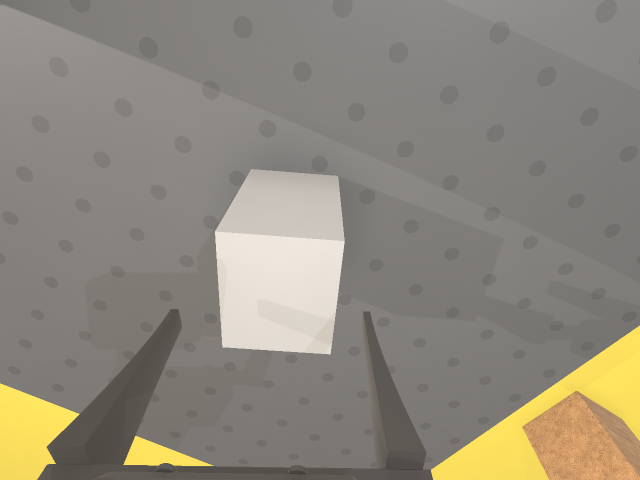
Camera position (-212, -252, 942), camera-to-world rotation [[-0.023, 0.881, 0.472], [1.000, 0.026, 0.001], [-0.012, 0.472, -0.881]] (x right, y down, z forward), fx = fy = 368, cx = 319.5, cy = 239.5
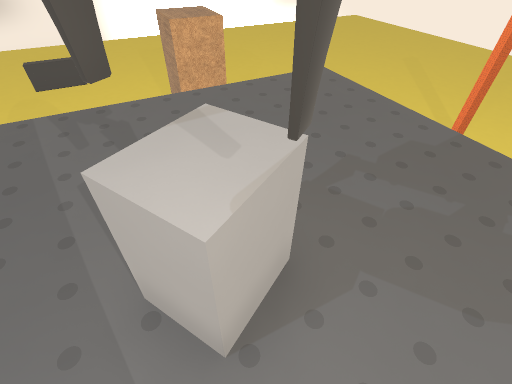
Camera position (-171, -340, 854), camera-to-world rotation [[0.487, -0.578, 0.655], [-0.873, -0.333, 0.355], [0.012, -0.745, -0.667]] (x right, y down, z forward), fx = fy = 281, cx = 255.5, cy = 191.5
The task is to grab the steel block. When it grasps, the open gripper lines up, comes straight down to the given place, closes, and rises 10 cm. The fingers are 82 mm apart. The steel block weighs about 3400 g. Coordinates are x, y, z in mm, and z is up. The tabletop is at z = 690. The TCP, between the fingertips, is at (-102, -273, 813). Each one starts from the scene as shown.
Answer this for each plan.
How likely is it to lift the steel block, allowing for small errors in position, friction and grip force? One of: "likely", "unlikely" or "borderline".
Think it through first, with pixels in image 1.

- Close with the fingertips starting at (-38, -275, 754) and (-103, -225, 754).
Open fingertips: (283, 336) and (365, 254)
Their height above the table: 64 mm
Way in: clear.
The fingers overlap it by 33 mm from their tips.
They meet a corner or a slope.
That's too steep for friction to hold.
Answer: unlikely

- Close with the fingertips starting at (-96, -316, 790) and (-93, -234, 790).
Open fingertips: (193, 295) and (352, 305)
Their height above the table: 100 mm
Way in: clear.
Between the pads: nothing. They close 3 mm short of it.
Answer: unlikely
